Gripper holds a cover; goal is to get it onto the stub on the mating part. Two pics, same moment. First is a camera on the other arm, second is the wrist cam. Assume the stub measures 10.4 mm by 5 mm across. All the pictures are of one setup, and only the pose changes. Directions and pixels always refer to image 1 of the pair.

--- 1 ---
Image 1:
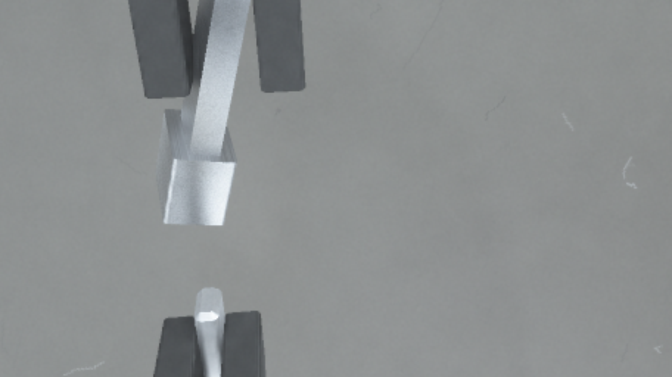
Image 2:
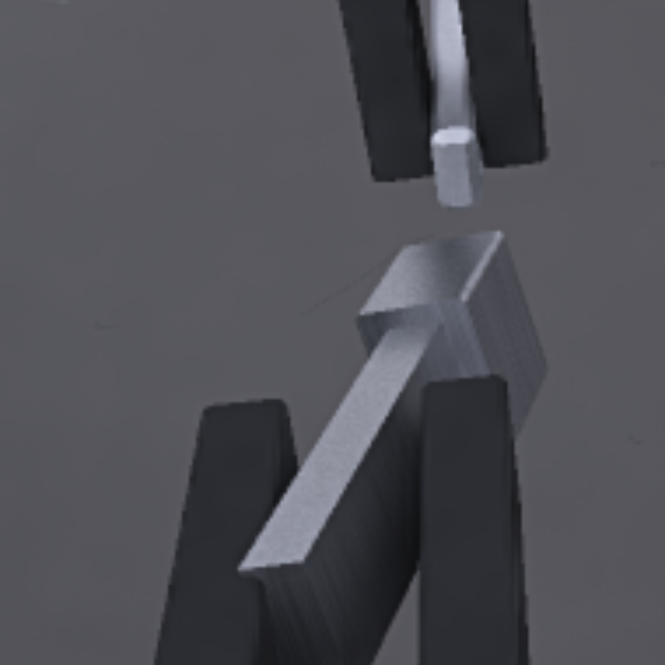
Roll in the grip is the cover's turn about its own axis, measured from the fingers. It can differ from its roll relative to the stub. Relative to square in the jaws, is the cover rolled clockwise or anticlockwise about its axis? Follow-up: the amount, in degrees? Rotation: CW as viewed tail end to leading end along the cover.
Anticlockwise, 11.8 deg
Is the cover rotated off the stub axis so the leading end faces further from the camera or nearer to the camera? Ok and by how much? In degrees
Further, 7.0 deg
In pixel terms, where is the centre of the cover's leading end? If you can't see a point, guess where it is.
(188, 198)
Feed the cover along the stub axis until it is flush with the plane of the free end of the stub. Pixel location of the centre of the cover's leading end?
(202, 287)

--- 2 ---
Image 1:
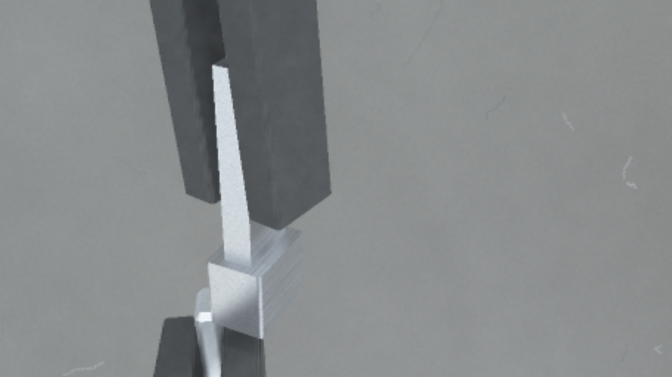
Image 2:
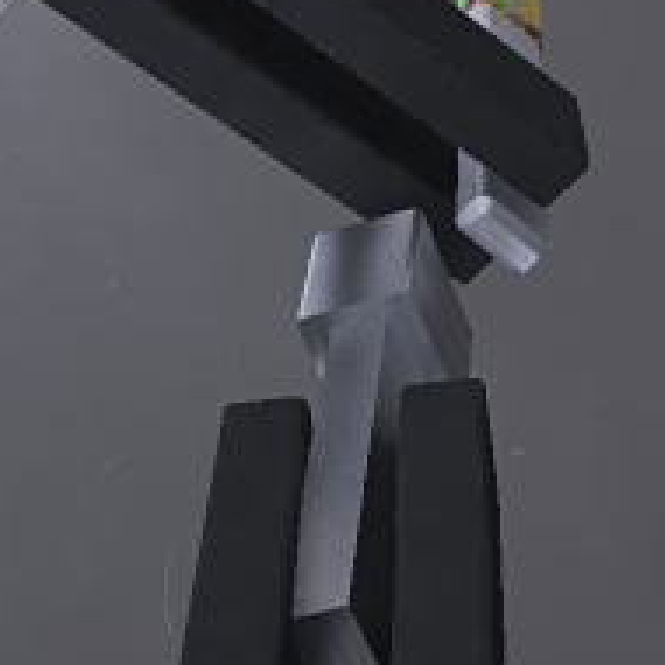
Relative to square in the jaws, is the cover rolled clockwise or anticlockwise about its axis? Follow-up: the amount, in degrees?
Anticlockwise, 12.7 deg
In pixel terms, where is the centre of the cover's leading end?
(258, 306)
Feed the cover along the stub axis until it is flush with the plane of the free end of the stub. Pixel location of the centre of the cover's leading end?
(259, 312)

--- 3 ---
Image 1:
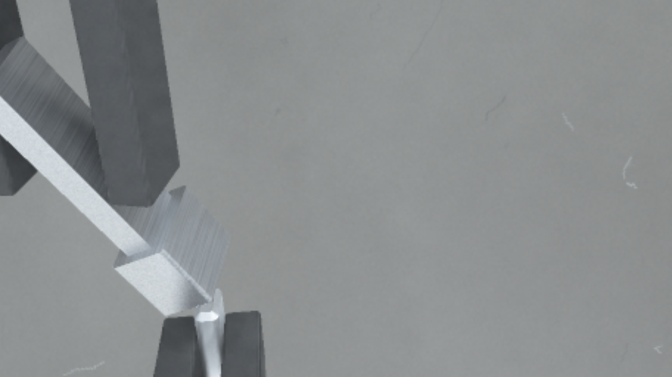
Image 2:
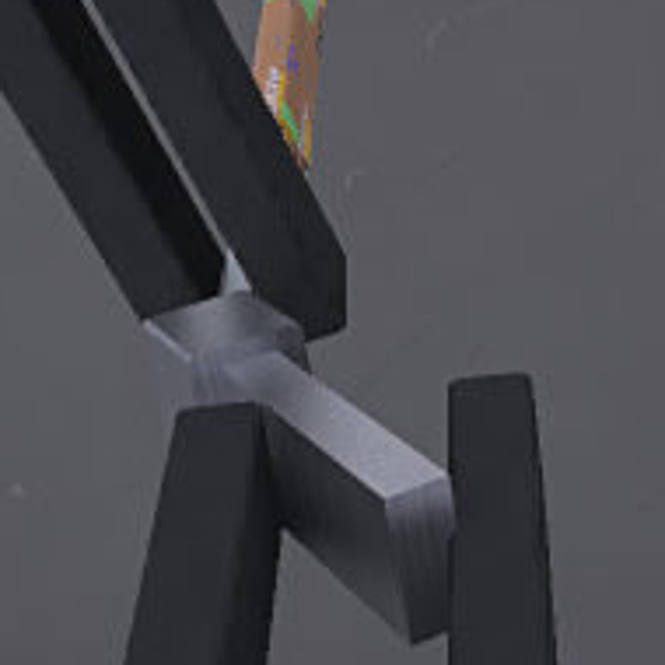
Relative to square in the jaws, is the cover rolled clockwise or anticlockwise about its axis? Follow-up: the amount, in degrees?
Anticlockwise, 3.3 deg
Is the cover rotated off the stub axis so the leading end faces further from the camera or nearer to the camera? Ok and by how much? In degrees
Further, 1.1 deg
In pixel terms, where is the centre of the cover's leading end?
(199, 275)
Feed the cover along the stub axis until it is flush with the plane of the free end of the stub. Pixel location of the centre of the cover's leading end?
(206, 320)

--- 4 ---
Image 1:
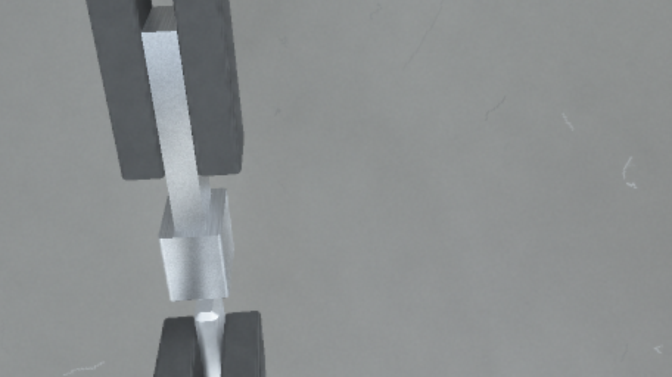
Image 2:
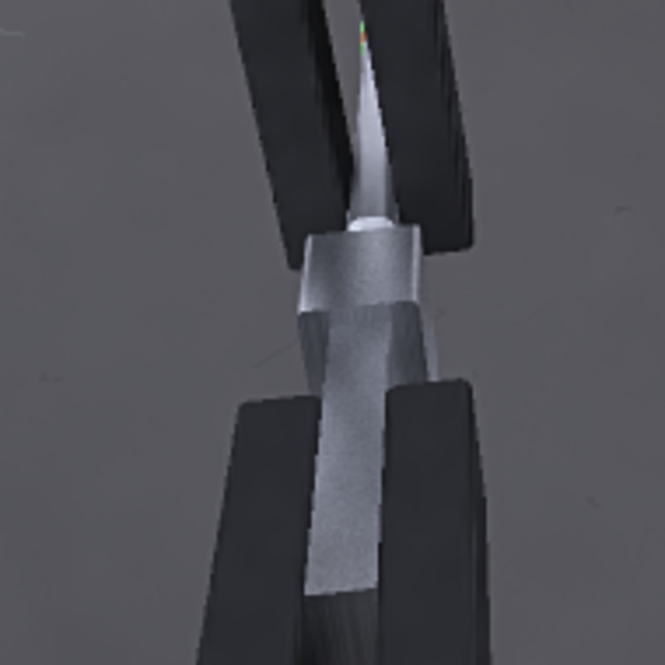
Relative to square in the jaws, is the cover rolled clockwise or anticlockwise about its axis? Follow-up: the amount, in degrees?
0.0 deg
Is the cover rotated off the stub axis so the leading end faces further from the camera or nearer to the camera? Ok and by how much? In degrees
0.0 deg
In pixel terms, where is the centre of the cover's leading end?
(203, 273)
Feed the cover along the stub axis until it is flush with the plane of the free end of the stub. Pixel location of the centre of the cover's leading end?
(207, 299)

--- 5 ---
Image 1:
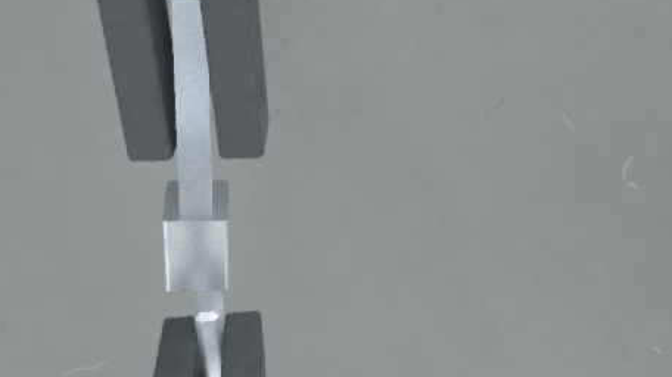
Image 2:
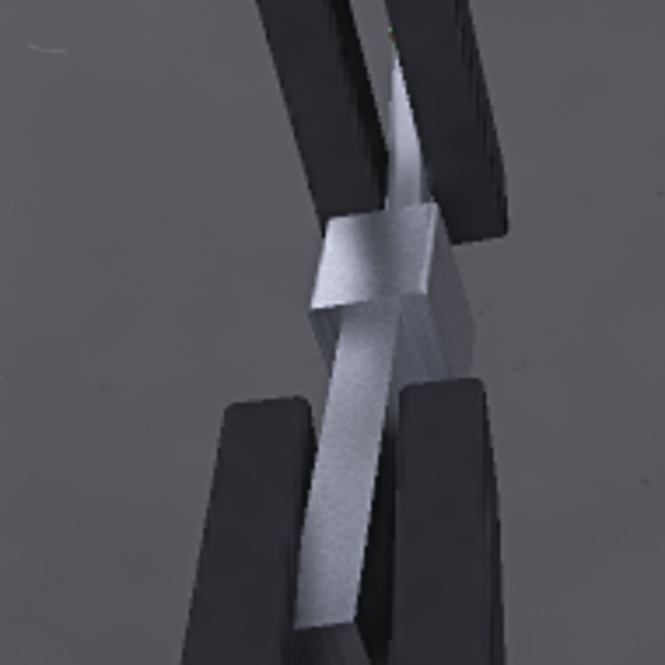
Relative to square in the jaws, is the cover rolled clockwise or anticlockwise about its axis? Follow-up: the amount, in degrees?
Anticlockwise, 7.6 deg
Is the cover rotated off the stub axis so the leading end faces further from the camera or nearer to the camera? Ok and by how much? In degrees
Nearer, 4.6 deg
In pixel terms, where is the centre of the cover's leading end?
(198, 268)
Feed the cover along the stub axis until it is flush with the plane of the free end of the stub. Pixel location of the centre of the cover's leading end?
(205, 314)

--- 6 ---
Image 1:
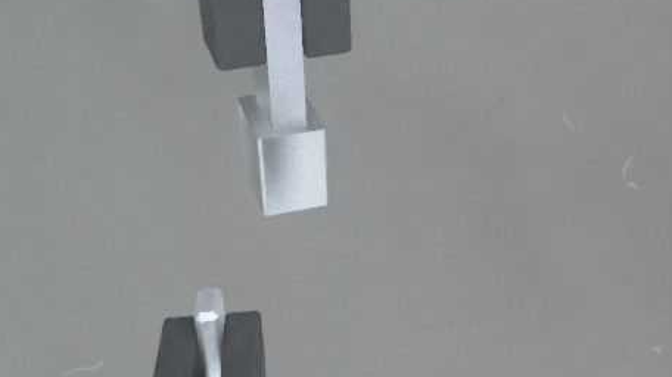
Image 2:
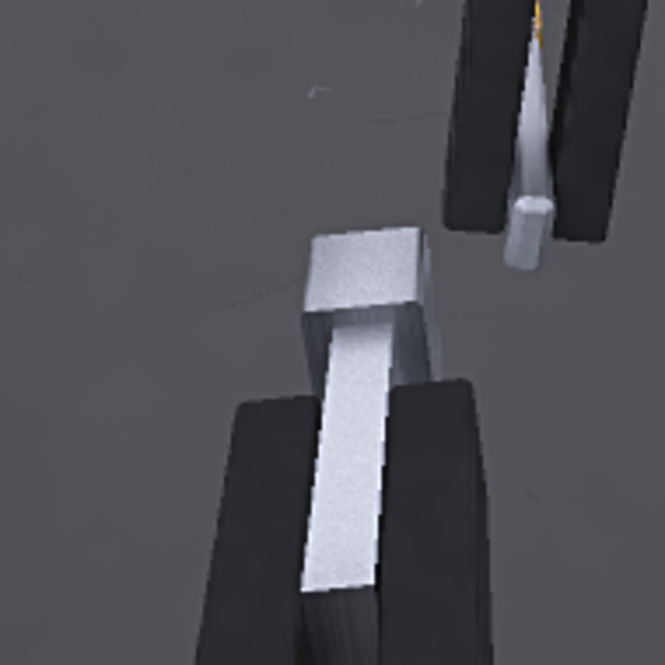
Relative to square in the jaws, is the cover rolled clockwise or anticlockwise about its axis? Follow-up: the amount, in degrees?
0.0 deg
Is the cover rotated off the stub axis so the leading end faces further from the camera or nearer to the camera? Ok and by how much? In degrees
Further, 0.4 deg
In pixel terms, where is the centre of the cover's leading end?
(285, 187)
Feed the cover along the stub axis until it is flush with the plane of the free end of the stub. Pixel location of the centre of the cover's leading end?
(296, 319)
